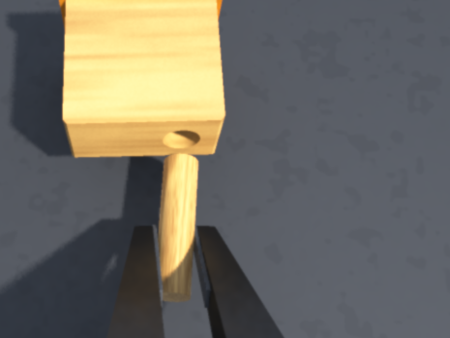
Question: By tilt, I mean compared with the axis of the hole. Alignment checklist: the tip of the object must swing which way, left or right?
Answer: left

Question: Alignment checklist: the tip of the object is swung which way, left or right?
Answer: right

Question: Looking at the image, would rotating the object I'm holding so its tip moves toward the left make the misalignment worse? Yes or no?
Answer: No

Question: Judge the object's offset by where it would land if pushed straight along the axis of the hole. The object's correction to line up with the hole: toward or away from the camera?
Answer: Toward

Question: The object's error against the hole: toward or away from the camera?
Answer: Away

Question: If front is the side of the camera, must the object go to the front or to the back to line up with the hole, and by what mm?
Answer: To the front, 13.4 mm.

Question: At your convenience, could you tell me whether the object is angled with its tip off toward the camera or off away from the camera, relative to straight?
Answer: Away
